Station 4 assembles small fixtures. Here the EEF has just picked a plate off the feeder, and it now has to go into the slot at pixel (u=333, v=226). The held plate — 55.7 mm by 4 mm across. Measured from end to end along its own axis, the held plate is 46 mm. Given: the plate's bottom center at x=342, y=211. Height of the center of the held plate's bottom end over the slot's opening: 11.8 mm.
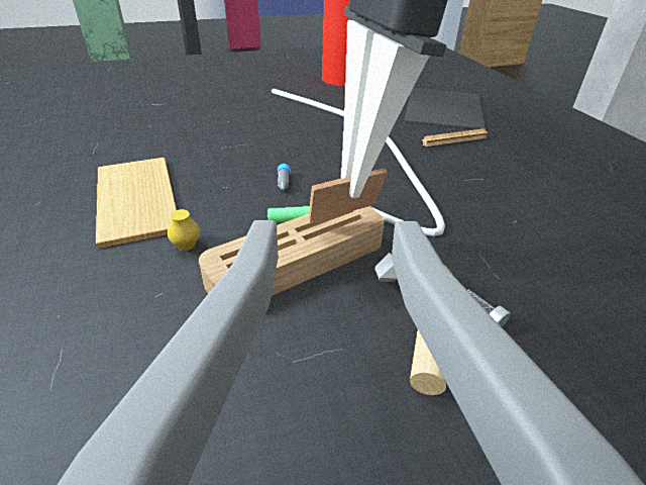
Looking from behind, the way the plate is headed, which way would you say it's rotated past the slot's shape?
Clockwise.
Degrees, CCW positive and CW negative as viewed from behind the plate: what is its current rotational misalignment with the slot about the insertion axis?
-13°
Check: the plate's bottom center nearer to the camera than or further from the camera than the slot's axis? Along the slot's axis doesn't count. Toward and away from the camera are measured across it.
further
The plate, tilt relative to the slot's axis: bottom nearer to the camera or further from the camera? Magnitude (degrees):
25 deg further
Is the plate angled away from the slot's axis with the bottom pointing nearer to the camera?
no
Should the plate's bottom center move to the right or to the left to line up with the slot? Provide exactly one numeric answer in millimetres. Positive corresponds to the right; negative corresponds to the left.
-5.8
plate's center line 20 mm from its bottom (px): x=345, y=198
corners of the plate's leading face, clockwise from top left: x=308, y=218, x=372, y=201, x=374, y=205, x=309, y=222
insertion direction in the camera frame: [-0.02, 0.79, 0.62]
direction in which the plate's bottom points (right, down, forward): [-0.08, 0.44, 0.89]
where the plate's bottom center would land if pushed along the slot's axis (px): x=341, y=223
